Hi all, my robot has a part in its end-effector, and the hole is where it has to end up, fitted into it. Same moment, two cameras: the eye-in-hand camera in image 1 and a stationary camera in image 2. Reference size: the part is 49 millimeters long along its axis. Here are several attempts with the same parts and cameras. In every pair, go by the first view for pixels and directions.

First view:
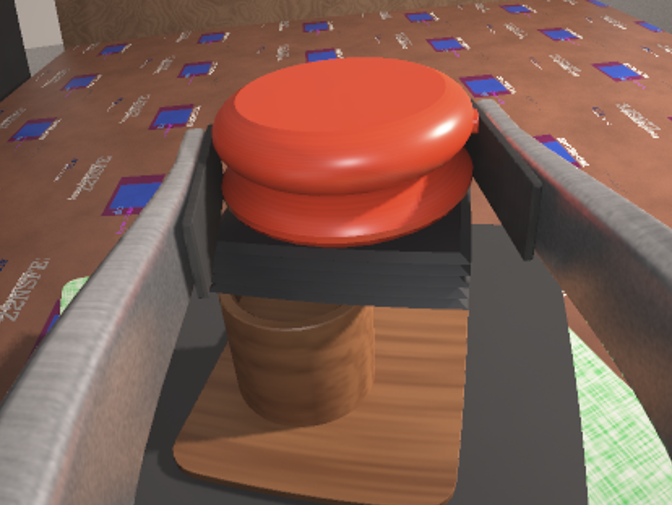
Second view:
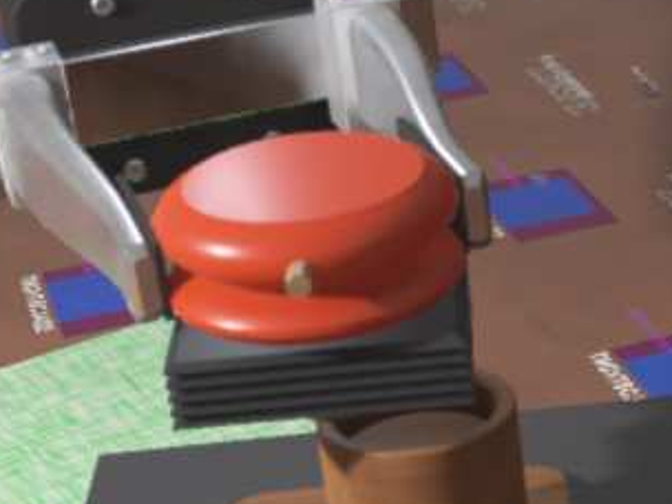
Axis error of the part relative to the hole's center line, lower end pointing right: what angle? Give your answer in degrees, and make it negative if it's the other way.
1
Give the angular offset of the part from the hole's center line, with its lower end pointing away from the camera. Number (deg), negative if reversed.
-1
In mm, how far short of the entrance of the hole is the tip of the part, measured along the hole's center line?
3.0 mm

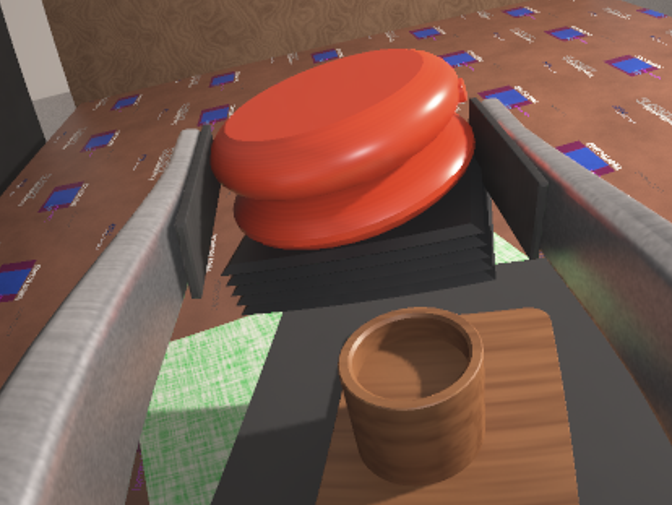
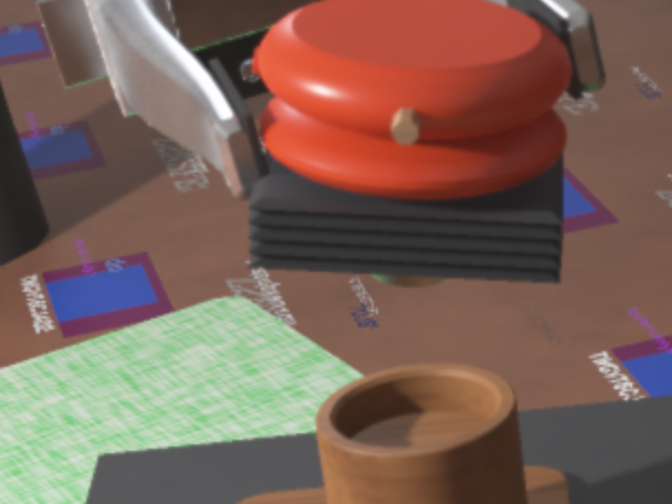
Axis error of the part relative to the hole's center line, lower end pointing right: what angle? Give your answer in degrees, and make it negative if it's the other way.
8
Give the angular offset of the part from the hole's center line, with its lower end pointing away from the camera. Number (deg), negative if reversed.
-2
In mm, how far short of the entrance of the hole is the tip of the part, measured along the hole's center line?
30.1 mm

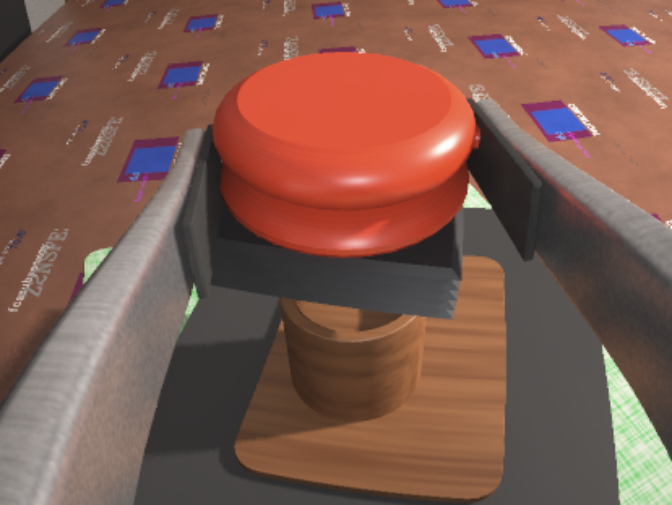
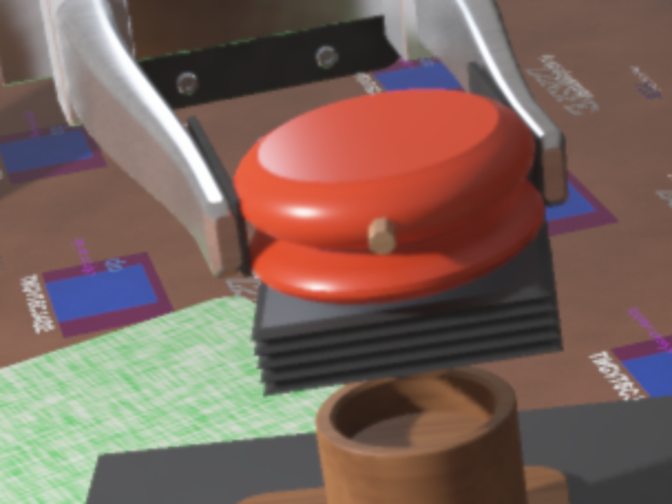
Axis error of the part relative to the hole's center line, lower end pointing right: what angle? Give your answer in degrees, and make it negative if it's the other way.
-3
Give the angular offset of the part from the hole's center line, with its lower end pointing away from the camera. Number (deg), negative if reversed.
0
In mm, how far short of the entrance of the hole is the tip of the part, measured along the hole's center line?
9.0 mm
